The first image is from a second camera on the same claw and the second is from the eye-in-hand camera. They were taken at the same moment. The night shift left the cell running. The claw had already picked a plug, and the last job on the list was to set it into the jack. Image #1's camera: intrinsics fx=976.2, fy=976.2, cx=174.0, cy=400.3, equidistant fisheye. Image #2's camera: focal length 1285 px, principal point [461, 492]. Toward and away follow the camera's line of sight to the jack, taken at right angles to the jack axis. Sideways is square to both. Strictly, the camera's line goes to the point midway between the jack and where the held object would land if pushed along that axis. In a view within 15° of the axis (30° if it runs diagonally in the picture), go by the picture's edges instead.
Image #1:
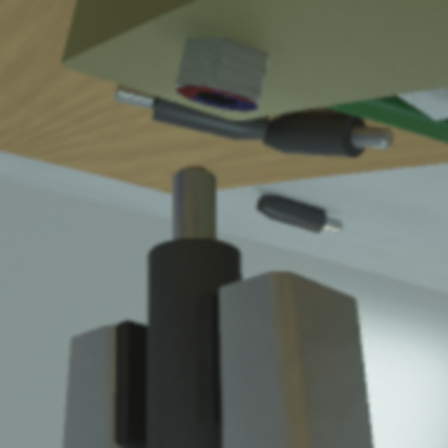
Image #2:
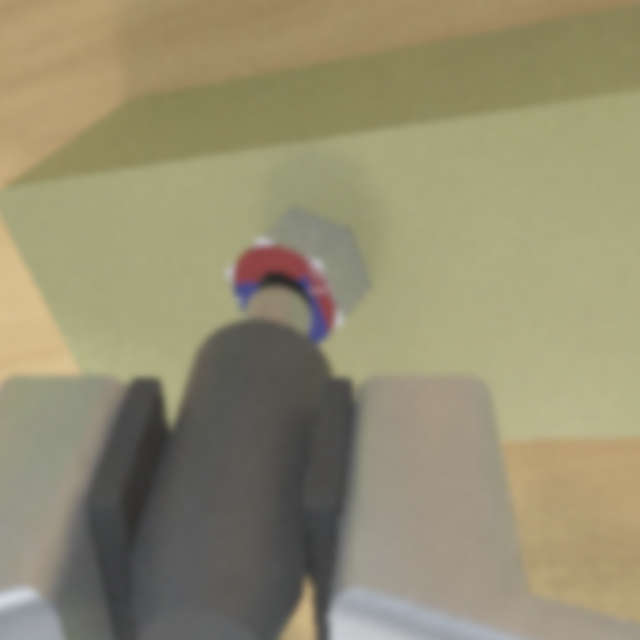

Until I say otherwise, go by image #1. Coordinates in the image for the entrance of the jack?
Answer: [217, 98]
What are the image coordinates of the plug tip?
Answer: [194, 172]
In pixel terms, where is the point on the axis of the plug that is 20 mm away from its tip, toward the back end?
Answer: [195, 327]
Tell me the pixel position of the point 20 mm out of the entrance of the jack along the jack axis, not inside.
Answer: [184, 242]
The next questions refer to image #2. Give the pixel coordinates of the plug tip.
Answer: [279, 311]
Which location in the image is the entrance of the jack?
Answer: [284, 296]
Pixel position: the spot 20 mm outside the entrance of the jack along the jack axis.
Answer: [175, 413]
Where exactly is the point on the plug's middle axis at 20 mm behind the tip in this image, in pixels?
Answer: [247, 448]
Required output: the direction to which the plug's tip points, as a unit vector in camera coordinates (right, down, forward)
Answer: [0.00, -0.60, 0.80]
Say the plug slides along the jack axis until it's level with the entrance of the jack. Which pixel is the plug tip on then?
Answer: [340, 245]
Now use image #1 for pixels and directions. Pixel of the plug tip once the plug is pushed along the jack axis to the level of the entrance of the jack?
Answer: [214, 80]
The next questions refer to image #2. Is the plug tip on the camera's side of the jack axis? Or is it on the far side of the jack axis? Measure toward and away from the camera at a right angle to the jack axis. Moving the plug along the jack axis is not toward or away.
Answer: Camera's side
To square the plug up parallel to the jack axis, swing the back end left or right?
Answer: Left
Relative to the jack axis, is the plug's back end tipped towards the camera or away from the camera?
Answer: Towards
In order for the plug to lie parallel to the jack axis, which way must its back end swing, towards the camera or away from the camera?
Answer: Away
